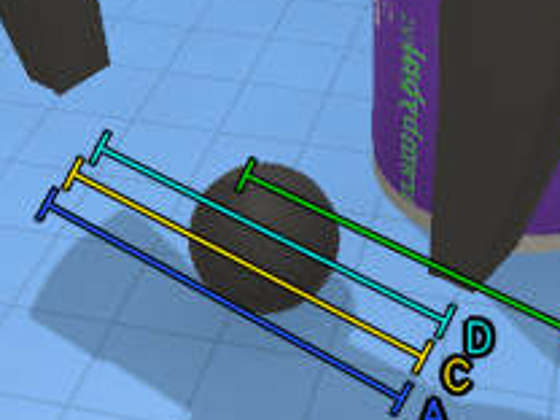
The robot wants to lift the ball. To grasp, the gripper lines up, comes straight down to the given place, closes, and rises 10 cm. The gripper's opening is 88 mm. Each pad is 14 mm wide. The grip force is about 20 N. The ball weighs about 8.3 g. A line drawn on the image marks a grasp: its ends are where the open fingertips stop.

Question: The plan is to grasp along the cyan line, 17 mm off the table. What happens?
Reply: It's held firmly, and lifts cleanly.
